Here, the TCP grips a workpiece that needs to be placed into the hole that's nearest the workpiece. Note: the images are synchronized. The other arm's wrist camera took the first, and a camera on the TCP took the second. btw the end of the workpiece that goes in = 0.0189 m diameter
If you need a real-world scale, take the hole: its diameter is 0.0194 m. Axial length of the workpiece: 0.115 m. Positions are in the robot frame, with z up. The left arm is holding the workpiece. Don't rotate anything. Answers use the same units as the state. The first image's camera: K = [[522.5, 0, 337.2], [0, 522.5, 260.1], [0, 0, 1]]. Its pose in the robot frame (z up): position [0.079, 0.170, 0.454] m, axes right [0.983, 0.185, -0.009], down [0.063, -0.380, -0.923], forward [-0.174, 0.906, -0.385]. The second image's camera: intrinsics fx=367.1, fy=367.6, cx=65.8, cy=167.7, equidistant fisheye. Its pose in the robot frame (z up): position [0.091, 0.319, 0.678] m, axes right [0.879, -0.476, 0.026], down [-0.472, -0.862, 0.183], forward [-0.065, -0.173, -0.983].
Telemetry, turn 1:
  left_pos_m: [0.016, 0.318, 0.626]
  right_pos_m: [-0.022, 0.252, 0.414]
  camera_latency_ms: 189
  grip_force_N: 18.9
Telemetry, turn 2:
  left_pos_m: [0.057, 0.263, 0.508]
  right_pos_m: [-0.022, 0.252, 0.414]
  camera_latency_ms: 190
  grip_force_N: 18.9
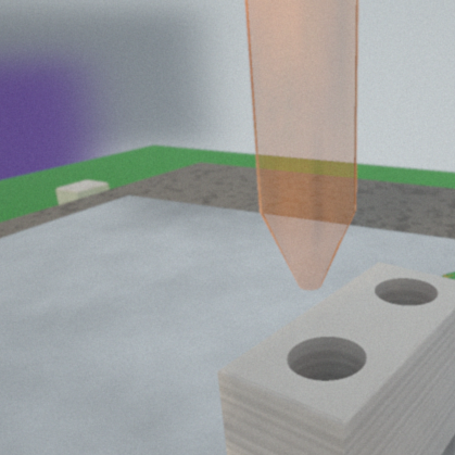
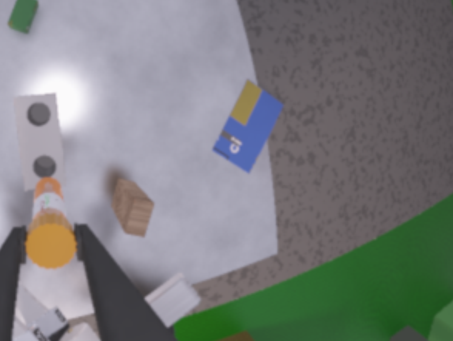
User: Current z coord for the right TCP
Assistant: 0.414
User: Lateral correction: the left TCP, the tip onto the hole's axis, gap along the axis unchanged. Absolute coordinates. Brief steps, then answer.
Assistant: Now at [0.057, 0.263, 0.508]
Move by [0.001, 0.009, 0.000]
x: 0.057 + 0.001 = 0.058
y: 0.263 + 0.009 = 0.272
z: 0.508 + 0.000 = 0.508
So: [0.058, 0.272, 0.508]
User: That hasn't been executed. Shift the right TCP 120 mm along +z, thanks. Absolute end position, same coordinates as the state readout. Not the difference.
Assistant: [-0.022, 0.252, 0.534]
